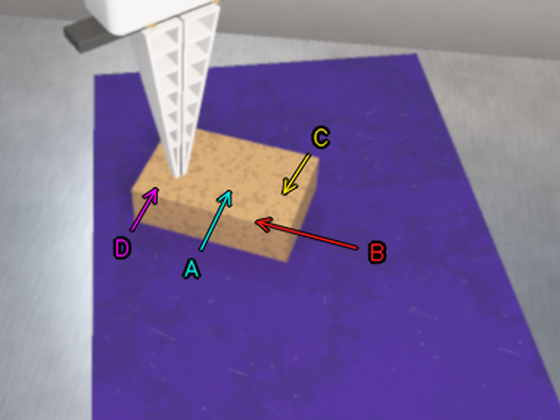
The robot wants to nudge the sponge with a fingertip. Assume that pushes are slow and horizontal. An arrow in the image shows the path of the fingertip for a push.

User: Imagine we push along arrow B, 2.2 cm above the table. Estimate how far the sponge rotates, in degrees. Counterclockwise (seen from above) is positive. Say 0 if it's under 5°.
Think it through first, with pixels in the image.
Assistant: The push goes from (356, 248) to (257, 222).
In the image, it goes mostly left.
The center of mass is at (226, 189). Projected to the push's height, it's at (226, 183).
The push's line passes below the center of mass.
Pushing left, below the center of mass, turns it clockwise.
Answer: -12
